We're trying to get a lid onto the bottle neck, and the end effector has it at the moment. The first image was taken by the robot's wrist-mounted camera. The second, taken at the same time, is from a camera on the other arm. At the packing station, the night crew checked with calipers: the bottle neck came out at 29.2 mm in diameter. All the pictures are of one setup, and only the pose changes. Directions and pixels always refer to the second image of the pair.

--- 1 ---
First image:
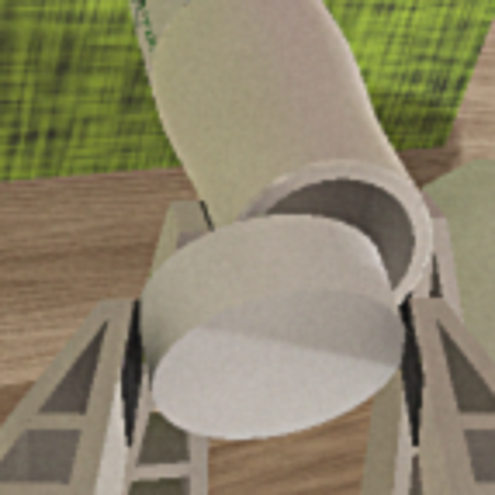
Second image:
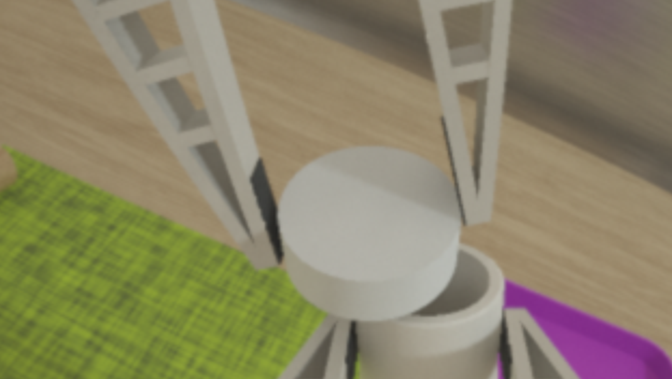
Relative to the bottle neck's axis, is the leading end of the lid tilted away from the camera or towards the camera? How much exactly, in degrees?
17° away

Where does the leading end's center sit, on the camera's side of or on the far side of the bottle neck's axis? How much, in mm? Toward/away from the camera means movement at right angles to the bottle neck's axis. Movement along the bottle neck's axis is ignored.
0.4 mm to the camera's side

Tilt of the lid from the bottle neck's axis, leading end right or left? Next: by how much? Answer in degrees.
2° left

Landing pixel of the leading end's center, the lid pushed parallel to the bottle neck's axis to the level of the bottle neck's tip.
[372, 280]

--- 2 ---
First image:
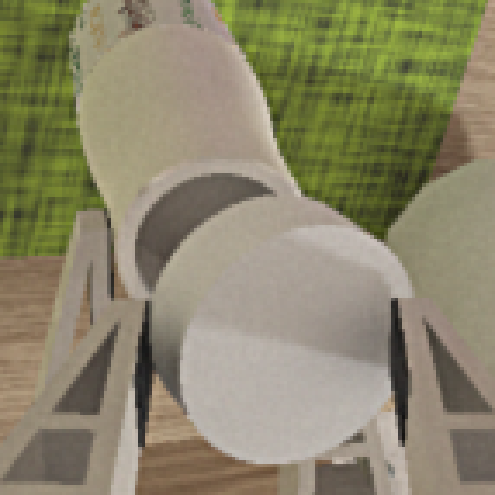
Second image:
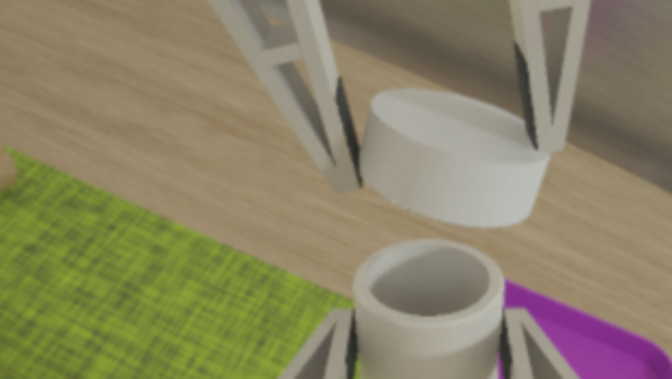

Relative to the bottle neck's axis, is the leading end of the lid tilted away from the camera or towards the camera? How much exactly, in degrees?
4° towards

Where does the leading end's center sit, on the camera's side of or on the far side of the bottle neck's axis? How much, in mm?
0.9 mm to the far side

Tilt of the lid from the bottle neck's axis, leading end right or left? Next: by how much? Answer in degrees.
14° left

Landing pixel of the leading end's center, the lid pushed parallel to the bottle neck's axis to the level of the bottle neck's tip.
[444, 275]

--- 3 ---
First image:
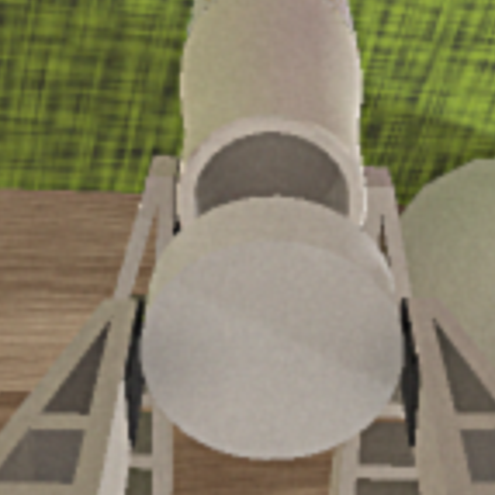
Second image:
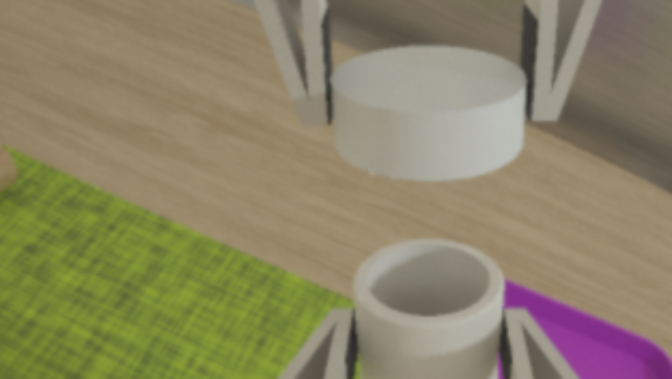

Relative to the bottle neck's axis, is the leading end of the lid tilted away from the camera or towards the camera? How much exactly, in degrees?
0°

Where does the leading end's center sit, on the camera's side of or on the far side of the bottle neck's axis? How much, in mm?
0.0 mm

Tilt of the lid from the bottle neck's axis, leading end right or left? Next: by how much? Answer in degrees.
0°

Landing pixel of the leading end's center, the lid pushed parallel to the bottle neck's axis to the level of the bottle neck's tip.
[428, 277]

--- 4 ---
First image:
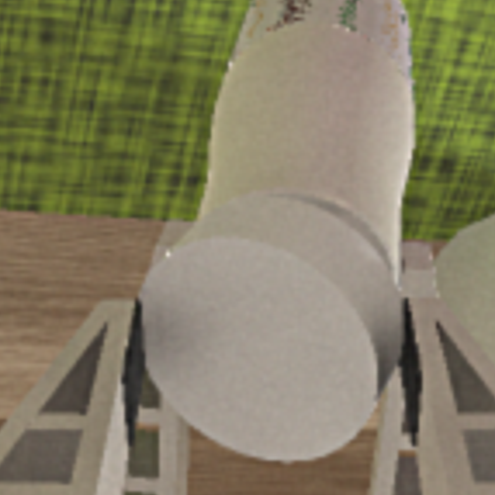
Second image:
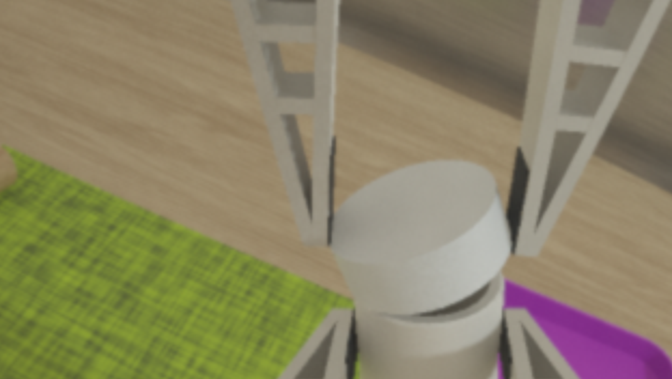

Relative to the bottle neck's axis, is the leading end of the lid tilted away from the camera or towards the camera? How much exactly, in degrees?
1° away

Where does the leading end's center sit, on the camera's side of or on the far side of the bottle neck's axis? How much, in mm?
0.2 mm to the camera's side

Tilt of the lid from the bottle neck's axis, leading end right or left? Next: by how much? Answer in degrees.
17° right

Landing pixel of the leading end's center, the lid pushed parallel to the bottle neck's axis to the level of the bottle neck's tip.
[428, 278]

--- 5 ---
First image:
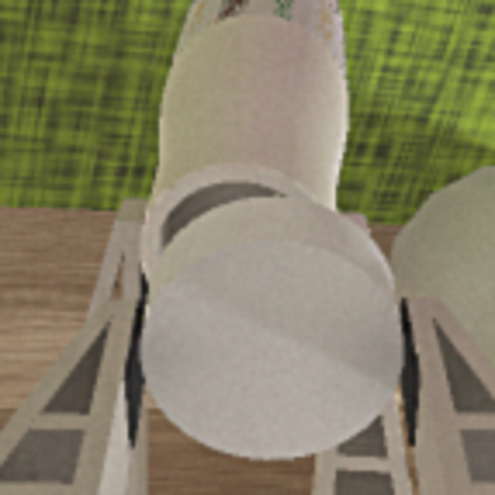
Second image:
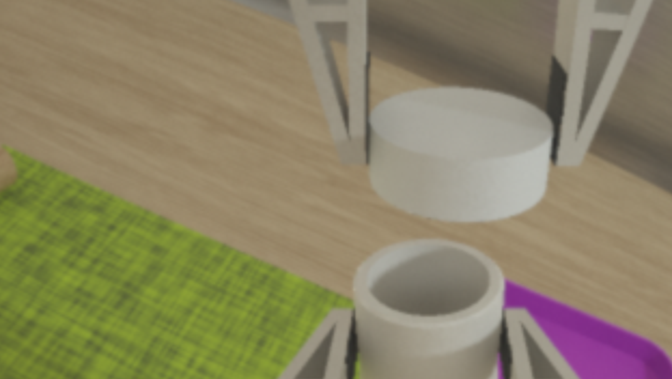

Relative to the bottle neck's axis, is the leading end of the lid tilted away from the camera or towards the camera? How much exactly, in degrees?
0°

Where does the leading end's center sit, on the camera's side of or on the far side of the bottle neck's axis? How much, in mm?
4.0 mm to the far side

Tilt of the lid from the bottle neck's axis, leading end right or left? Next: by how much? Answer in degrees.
2° left

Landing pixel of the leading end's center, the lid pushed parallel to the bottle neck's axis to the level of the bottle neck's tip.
[455, 266]
